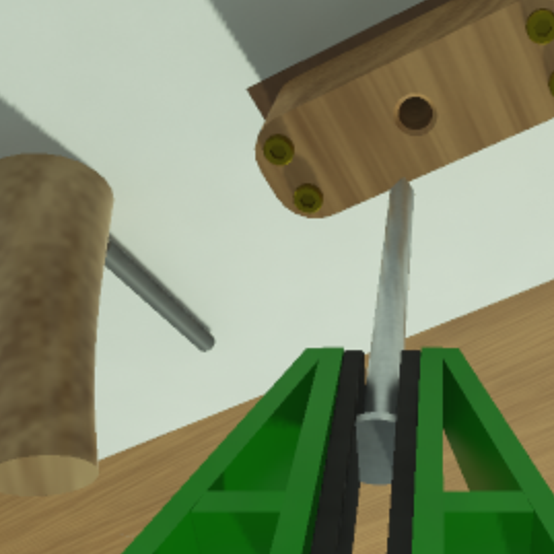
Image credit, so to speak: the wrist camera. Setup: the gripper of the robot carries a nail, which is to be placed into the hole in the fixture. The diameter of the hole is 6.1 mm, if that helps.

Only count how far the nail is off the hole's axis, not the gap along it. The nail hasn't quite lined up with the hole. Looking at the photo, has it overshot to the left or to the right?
It has overshot to the left.

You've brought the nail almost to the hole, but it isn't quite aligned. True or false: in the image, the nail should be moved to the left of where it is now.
False

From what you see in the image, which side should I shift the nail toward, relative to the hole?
The right
